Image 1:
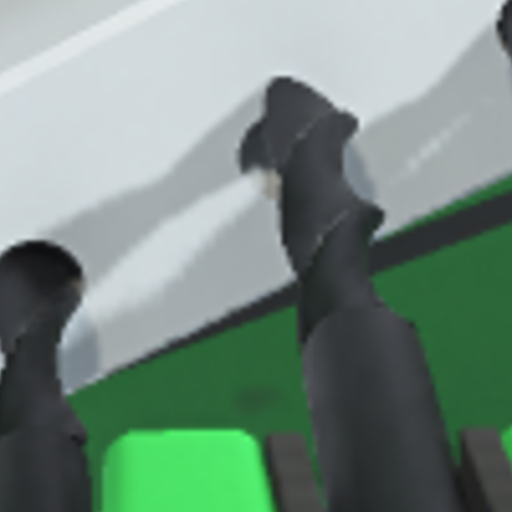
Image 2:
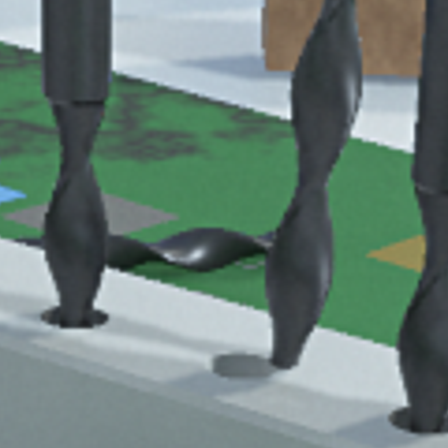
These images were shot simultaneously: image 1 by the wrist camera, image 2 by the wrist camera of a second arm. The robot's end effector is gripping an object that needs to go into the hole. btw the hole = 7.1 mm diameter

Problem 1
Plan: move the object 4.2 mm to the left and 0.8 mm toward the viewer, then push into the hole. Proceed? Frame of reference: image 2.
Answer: Not yet. Swing the object's tail end 5° to the left and 5° toward the viewer, pivoting on its leading end. Then make that move, and slide it straight in.
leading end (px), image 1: (306, 108)
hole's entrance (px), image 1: (287, 156)
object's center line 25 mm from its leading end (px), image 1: (337, 246)
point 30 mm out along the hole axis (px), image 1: (341, 394)
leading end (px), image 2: (285, 360)
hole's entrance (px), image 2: (242, 366)
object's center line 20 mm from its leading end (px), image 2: (316, 156)
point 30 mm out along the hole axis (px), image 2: (257, 56)
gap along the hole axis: 0.5 mm
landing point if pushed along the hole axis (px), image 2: (284, 365)
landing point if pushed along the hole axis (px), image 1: (305, 104)
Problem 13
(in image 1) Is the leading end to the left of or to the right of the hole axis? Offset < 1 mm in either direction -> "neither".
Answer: right
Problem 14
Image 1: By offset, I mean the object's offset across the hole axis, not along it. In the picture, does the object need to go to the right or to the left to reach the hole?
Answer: It needs to go to the left.
